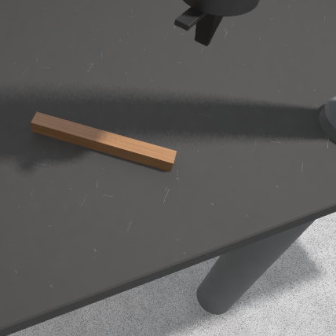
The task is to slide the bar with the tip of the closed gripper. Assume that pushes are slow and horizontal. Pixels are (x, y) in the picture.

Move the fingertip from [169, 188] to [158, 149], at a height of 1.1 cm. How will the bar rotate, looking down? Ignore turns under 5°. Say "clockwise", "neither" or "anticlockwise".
anticlockwise
